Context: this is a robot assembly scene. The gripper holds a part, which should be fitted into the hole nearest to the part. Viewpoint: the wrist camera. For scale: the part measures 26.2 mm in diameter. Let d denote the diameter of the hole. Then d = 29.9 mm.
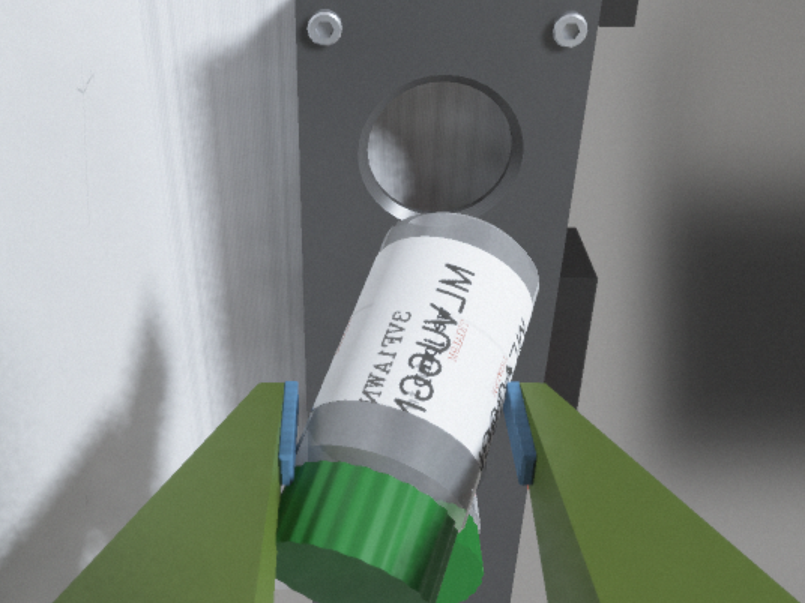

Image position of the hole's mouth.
(440, 154)

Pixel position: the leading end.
(463, 259)

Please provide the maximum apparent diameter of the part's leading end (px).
136

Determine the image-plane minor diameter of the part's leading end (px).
82

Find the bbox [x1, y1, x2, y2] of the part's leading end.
[398, 212, 529, 302]

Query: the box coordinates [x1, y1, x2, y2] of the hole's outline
[368, 85, 513, 218]

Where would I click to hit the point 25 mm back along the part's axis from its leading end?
(416, 385)

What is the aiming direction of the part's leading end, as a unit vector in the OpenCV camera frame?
[0.33, -0.80, 0.50]

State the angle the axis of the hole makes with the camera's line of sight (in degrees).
26

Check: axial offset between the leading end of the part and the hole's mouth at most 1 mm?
No

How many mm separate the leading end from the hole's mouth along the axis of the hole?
48.9 mm

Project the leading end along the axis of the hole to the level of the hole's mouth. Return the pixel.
(440, 132)

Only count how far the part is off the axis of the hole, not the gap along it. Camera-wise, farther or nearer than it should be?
Nearer

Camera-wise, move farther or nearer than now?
Farther

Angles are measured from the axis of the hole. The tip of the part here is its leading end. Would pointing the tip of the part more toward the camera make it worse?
Yes

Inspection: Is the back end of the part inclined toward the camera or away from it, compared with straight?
The back end is inclined 17° away from the camera.

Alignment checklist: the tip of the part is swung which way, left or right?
right
